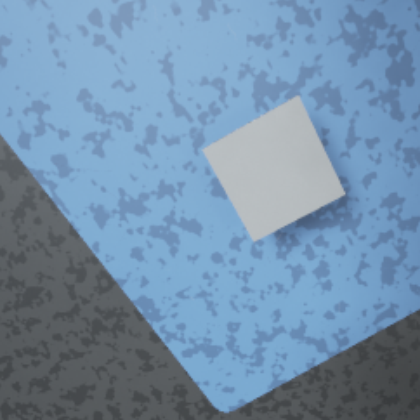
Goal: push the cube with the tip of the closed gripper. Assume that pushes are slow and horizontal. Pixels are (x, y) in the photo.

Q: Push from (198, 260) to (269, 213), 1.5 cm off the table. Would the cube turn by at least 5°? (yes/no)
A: yes
